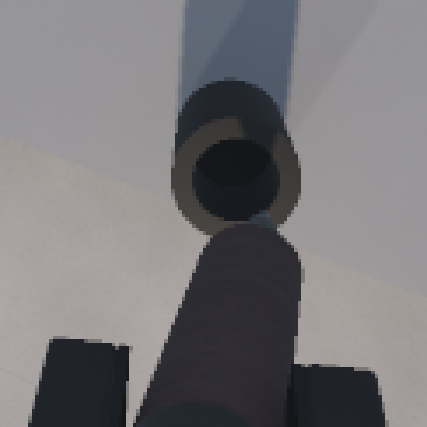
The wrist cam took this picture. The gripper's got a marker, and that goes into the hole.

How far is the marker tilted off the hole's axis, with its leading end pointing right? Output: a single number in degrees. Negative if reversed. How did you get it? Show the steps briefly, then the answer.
Leading end at [263, 215]
50 mm back along its center line: [232, 343]
If it were straight, that would be at [290, 349]
The difference has a component of 56.2 px left
At about 8.63 px/mm, that's 56.2 / 8.63 = 6.5 mm
Its rear end leans asin(6.5 / 50) = 7° that way, so its leading end points right
So: 7
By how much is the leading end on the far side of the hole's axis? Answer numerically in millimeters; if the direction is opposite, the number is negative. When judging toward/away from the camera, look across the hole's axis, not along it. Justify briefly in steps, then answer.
Leading end at [263, 215], hole at [235, 180]
Gap along the axis ≈ 7.7 mm
Pushed straight in, it lands at [260, 201]
Its miss has a component of 25.0 px away from the camera
Scale that way ≈ 5.55 px/mm
Offset = 25.0 / 5.55 = 4.5 mm
So: 4.5
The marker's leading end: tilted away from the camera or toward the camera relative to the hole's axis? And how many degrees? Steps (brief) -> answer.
Leading end at [263, 215]
50 mm back along its center line: [232, 343]
If it were straight, that would be at [290, 349]
The difference has a component of 11.3 px toward the camera
At about 7.98 px/mm, that's 11.3 / 7.98 = 1.4 mm
Its rear end leans asin(1.4 / 50) = 2° that way, so its leading end points away from the camera
So: 2 deg away
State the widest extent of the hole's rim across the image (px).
87
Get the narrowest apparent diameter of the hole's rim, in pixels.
83
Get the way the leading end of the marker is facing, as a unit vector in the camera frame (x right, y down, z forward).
[0.25, -0.19, 0.95]
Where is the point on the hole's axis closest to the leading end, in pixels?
[237, 193]
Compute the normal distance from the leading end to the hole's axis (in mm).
5.8
